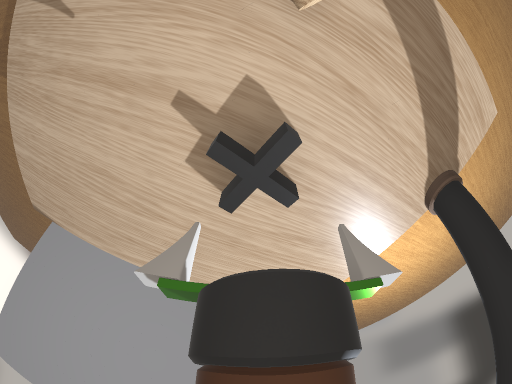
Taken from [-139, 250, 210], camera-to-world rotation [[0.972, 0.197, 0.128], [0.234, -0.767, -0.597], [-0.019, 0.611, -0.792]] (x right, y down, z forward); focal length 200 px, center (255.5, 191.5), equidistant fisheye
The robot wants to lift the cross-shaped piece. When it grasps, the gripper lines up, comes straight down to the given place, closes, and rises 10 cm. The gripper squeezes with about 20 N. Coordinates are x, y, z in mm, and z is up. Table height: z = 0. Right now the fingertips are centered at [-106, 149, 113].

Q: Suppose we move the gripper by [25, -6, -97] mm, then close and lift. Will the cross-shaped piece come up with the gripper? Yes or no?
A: No

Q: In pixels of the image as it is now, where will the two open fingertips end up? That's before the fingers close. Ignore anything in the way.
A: [242, 169] and [330, 171]

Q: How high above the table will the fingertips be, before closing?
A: 16 mm
